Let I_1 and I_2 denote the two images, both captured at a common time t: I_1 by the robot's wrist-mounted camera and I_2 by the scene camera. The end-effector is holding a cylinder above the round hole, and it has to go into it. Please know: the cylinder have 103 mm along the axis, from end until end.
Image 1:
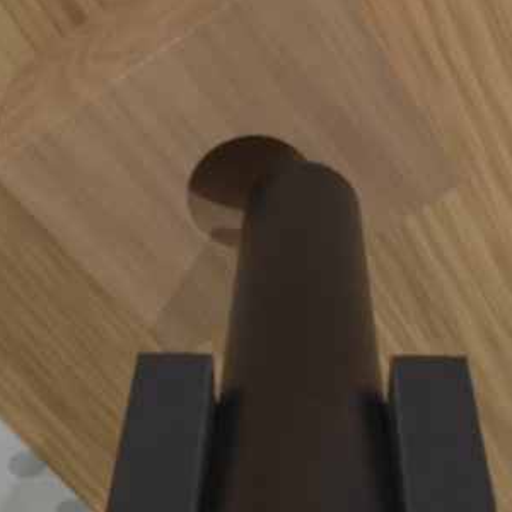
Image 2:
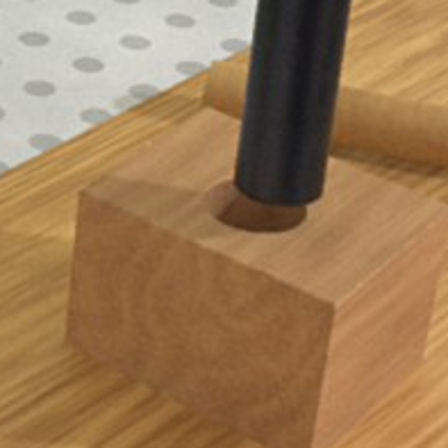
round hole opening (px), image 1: (251, 193)
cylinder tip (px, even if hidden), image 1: (302, 211)
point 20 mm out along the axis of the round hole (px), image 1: (264, 243)
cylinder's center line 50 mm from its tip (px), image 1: (301, 347)
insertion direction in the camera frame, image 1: [-0.15, -0.48, 0.86]
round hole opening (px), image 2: (255, 205)
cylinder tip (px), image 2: (277, 192)
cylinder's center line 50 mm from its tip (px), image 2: (302, 14)
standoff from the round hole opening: 10.0 mm
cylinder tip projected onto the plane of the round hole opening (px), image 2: (272, 223)
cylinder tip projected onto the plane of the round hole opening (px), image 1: (294, 188)

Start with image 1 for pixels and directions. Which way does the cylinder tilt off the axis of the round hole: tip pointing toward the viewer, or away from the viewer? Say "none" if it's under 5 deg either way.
away
